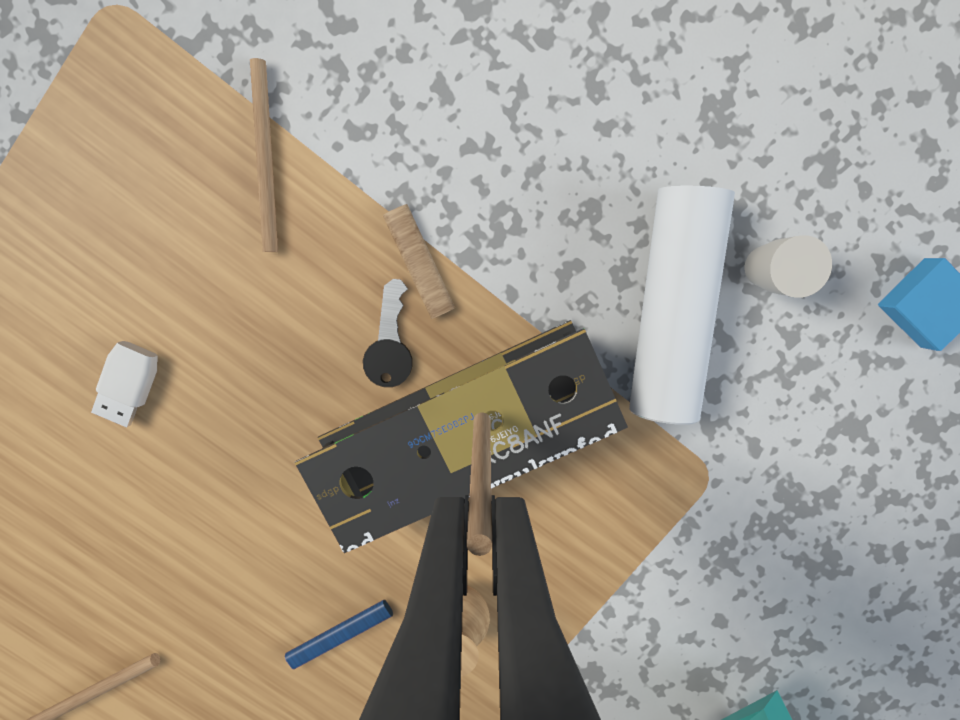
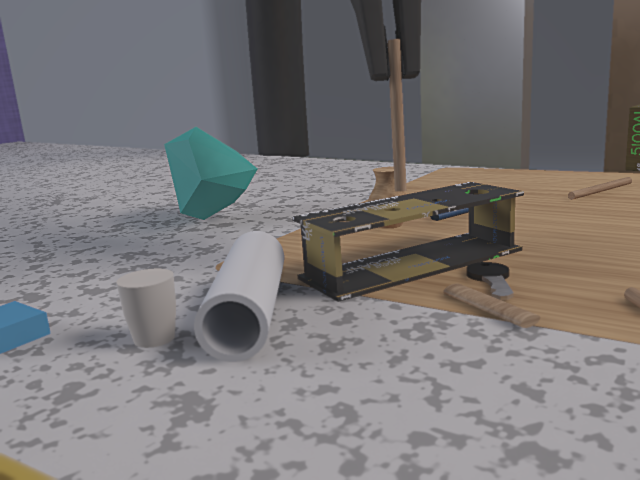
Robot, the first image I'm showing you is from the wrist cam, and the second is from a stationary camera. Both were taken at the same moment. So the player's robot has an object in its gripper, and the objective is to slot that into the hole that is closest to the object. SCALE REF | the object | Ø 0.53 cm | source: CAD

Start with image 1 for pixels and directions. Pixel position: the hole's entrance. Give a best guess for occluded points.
[492, 421]

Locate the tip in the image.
[482, 420]

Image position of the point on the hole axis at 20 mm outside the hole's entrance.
[494, 439]

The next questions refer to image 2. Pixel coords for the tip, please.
[400, 191]

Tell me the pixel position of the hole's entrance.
[392, 209]

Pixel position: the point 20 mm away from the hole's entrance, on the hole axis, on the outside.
[390, 165]

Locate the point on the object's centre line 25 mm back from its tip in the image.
[398, 134]

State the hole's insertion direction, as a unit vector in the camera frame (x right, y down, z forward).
[0.07, 0.96, 0.27]

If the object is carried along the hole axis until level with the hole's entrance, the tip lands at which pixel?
[401, 209]

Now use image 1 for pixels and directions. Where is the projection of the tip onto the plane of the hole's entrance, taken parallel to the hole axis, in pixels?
[481, 413]

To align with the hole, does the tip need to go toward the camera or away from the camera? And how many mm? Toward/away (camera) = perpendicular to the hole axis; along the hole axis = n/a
2.9 mm away

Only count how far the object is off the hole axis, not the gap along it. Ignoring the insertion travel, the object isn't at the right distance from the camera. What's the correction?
Move it farther from the camera.

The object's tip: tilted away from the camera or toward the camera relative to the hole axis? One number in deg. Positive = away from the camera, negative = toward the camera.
-8.1

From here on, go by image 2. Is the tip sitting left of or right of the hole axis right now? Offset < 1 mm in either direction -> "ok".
Right

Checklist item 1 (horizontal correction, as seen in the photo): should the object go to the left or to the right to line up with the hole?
Left
